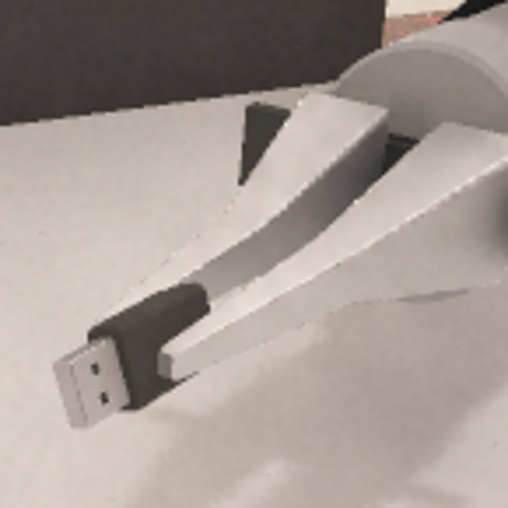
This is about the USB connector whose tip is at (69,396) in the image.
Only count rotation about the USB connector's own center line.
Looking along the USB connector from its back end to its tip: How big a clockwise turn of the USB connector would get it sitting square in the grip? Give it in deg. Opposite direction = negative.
-22
